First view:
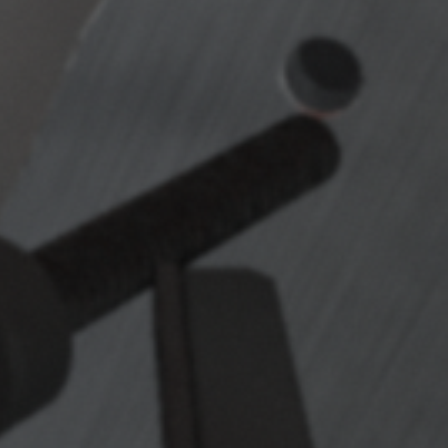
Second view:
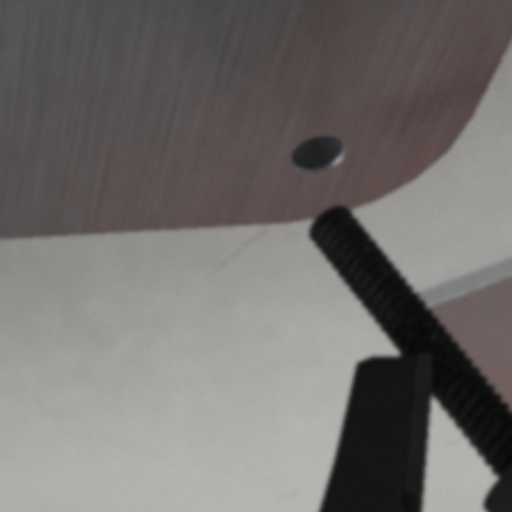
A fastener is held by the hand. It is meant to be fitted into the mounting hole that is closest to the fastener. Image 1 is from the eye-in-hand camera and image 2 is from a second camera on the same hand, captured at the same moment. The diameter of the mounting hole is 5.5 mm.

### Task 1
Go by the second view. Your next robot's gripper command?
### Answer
Swing the fastener's tail end 17 degrees left, pivoting on its leading end. Shift the fastener 1.1 mm right and 1.7 mm away from the camera. Then guide it straight in.
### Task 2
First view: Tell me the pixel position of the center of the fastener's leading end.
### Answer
(309, 148)
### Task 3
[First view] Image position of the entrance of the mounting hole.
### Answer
(322, 76)
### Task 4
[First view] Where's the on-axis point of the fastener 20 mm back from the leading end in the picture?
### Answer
(133, 246)
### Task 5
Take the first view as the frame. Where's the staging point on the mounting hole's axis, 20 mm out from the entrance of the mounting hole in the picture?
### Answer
(256, 176)
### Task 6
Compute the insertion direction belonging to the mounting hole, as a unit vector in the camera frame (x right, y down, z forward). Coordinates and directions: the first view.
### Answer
[0.35, -0.18, 0.92]
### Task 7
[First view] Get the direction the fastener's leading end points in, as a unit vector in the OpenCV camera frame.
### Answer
[0.61, -0.14, 0.78]
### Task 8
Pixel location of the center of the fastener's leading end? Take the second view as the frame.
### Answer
(328, 222)
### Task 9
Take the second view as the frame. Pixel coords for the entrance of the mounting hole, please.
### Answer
(318, 155)
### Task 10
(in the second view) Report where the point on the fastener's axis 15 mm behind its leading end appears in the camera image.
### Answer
(413, 328)
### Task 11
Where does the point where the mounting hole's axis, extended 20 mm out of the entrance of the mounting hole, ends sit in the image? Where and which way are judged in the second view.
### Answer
(368, 310)
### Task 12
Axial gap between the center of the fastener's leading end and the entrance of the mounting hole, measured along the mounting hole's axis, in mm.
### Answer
9.9 mm
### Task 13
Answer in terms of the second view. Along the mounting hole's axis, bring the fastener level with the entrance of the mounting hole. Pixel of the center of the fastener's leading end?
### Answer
(305, 148)
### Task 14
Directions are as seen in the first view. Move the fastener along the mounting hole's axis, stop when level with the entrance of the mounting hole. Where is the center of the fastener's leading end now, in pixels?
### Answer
(337, 101)
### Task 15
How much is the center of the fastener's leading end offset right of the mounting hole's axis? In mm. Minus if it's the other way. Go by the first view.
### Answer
1.2
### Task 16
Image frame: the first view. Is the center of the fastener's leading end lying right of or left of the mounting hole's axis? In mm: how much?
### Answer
Right, 1.2 mm
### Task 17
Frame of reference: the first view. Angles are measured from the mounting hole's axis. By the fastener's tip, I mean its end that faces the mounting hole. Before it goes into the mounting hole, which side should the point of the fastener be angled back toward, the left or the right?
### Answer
It should be angled back toward the left.
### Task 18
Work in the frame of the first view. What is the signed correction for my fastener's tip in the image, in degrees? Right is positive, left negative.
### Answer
-18°
